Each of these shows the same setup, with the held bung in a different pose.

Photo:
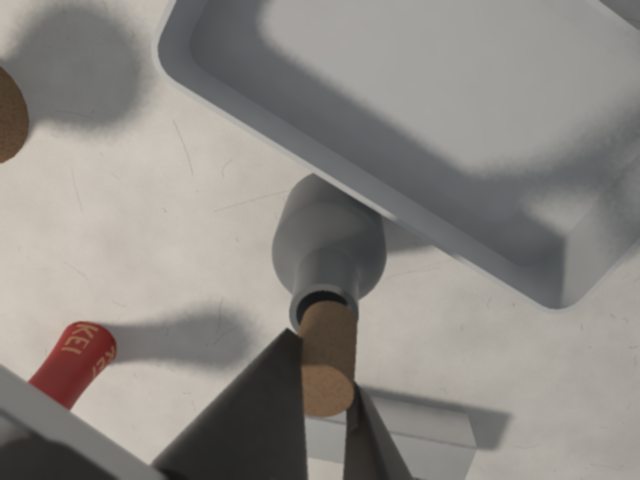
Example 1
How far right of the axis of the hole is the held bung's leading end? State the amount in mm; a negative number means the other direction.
2.3
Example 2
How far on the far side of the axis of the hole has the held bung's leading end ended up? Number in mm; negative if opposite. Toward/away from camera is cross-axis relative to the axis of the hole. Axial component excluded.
-4.9
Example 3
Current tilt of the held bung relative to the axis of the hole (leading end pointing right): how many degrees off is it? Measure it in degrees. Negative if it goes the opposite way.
5
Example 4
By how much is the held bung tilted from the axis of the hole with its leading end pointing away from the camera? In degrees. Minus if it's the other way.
-7
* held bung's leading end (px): (330, 323)
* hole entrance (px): (323, 315)
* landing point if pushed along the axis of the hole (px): (331, 303)
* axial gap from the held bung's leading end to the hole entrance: 13.0 mm

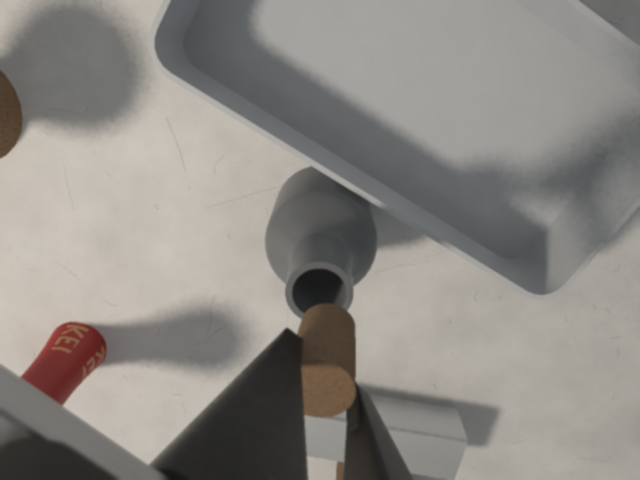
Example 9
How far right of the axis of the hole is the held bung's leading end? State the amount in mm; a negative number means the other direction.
3.2
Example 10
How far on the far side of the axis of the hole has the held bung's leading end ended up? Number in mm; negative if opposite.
2.1
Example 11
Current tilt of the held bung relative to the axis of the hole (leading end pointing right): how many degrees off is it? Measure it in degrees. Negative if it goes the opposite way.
5
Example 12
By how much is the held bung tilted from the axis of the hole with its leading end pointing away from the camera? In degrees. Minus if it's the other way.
-6
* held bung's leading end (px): (328, 326)
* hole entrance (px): (319, 293)
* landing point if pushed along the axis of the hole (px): (328, 299)
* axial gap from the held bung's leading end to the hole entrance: 19.8 mm

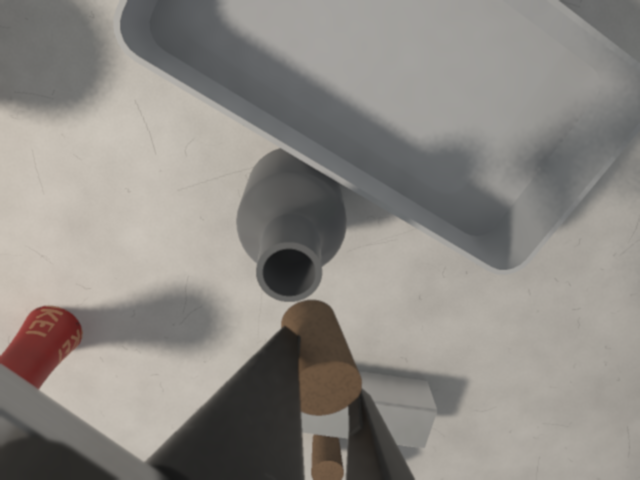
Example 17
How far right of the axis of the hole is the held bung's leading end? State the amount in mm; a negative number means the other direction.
6.9
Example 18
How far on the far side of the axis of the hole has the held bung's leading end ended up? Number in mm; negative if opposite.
3.2
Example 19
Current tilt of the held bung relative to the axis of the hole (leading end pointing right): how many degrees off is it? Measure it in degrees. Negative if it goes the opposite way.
-9
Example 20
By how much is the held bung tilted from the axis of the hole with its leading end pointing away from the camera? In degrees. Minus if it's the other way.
-8
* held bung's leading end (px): (308, 321)
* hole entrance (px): (289, 272)
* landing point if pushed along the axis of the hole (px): (307, 281)
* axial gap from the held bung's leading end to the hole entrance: 28.8 mm

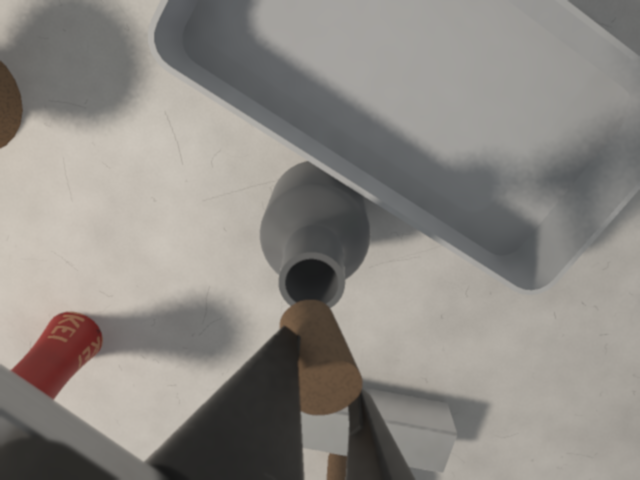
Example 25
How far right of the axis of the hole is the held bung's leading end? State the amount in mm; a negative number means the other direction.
-0.7
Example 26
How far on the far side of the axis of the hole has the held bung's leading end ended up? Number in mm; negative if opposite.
1.8
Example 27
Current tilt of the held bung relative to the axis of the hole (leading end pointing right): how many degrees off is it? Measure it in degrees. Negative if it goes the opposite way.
-13
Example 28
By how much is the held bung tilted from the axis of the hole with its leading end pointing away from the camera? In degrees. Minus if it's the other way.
-9
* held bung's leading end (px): (306, 322)
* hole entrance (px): (311, 283)
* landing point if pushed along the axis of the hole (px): (309, 287)
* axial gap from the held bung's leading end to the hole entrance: 25.8 mm

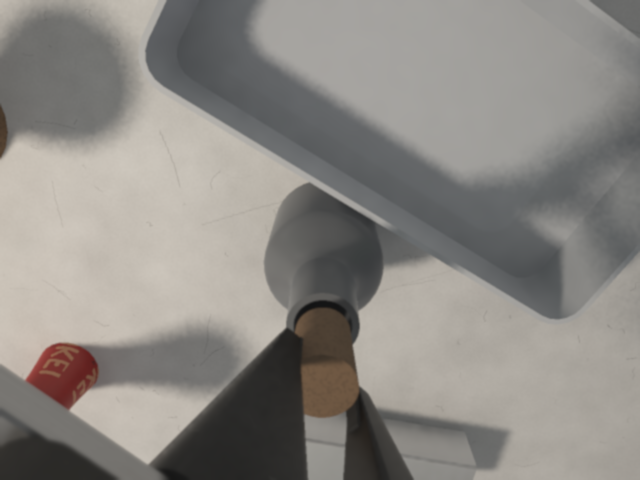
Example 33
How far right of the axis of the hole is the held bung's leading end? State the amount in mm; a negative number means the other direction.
0.0
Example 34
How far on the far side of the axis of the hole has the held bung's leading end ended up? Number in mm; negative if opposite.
0.1
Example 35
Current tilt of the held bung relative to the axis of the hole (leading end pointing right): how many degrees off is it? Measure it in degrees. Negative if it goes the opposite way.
0
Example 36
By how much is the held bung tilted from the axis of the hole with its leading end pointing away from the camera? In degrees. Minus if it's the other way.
0
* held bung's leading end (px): (322, 332)
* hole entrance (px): (322, 326)
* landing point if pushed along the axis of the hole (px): (322, 326)
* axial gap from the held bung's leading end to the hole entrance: 3.5 mm

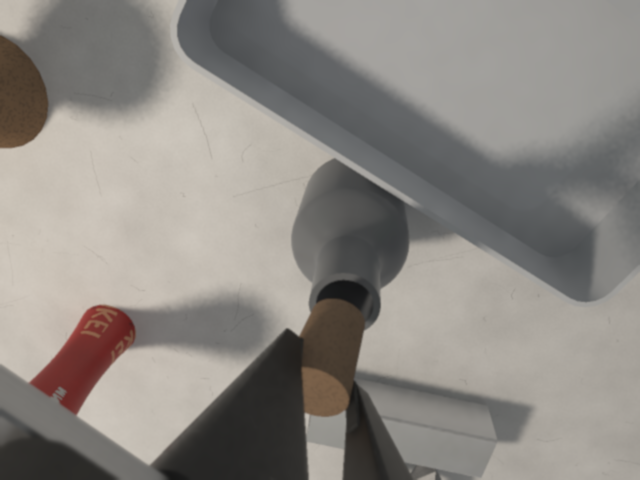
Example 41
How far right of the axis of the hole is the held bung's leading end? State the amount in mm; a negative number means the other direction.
-1.7
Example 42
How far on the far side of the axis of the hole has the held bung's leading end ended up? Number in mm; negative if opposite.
-1.1
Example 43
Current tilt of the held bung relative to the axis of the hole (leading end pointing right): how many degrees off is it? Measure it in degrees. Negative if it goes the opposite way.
10
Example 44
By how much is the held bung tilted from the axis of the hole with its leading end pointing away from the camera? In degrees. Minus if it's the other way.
-12
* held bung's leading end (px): (337, 319)
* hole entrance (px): (344, 305)
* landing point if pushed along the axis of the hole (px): (339, 301)
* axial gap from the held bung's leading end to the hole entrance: 11.1 mm

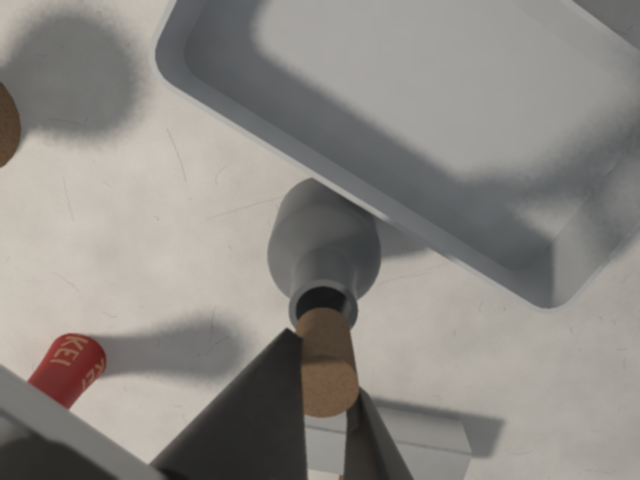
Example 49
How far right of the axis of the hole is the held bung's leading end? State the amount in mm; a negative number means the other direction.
0.0
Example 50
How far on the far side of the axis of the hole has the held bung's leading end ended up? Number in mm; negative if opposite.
0.0
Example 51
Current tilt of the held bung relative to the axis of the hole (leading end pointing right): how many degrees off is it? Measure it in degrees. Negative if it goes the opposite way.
0
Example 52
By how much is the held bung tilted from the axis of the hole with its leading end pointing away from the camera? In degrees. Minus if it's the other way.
0
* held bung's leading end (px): (322, 332)
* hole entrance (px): (323, 311)
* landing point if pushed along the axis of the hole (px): (323, 311)
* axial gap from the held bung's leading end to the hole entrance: 14.2 mm

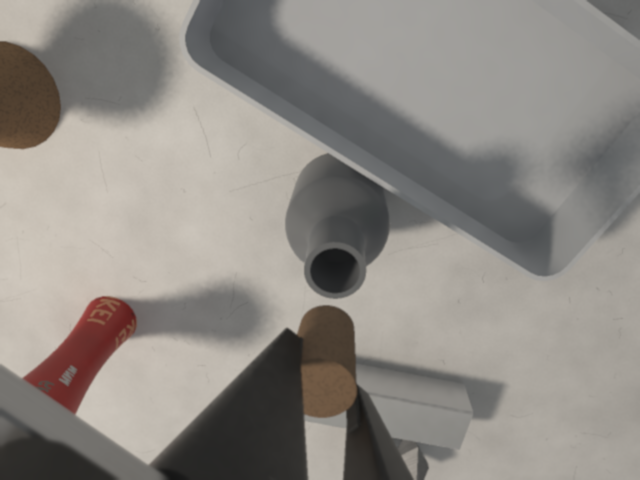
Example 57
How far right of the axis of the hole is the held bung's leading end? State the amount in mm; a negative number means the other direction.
-1.6
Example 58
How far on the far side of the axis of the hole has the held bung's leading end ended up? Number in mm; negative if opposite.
1.8
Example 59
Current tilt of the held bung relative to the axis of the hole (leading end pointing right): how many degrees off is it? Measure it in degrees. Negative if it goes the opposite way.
2
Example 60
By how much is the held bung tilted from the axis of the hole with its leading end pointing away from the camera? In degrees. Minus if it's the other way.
-2
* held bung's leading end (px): (327, 328)
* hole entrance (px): (334, 271)
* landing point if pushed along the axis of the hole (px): (330, 275)
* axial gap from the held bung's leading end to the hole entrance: 39.6 mm
